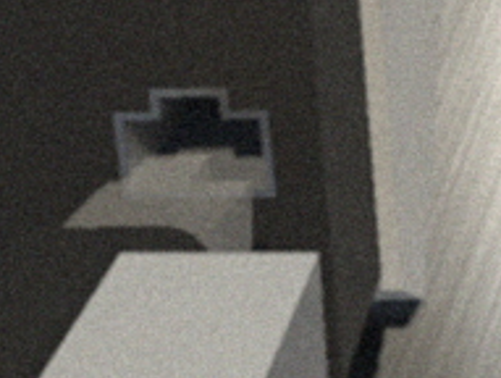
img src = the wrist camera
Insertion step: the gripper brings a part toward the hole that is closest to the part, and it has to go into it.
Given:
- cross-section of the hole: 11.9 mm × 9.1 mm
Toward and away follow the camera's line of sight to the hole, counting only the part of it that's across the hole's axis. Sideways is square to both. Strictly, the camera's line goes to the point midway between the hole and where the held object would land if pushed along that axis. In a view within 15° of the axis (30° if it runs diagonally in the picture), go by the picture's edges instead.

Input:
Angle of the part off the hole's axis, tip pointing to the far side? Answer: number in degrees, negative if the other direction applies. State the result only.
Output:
+10
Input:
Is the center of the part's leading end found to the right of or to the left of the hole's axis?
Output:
Right
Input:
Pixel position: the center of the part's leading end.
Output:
(181,220)
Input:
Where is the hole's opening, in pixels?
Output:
(195,155)
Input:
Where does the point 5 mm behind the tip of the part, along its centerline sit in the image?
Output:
(159,245)
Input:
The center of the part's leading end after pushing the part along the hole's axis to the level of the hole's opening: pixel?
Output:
(215,163)
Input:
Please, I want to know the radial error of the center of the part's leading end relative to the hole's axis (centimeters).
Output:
0.19 cm
